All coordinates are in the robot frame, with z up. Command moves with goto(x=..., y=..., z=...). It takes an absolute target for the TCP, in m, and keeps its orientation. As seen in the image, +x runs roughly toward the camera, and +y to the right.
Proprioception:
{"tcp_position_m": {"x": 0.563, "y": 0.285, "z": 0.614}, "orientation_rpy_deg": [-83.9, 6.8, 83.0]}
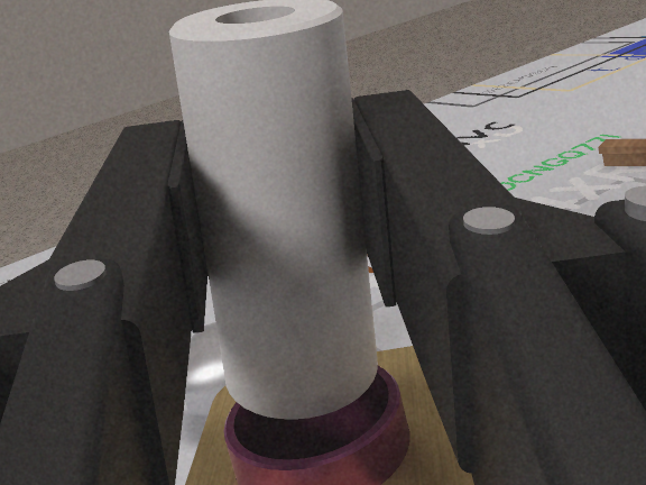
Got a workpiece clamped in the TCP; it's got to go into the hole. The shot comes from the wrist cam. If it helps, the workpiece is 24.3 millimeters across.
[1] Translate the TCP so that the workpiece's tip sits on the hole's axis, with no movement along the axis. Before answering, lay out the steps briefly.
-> Now at {"x": 0.563, "y": 0.285, "z": 0.614}
Move by {"x": 0.004, "y": 0.000, "z": 0.000}
x: 0.563 + 0.004 = 0.567
y: 0.285 + 0.000 = 0.285
z: 0.614 + 0.000 = 0.614
Answer: goto(x=0.567, y=0.285, z=0.614)

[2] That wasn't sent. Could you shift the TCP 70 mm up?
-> goto(x=0.563, y=0.285, z=0.684)

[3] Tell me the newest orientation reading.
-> [-83.9, 6.8, 83.0]
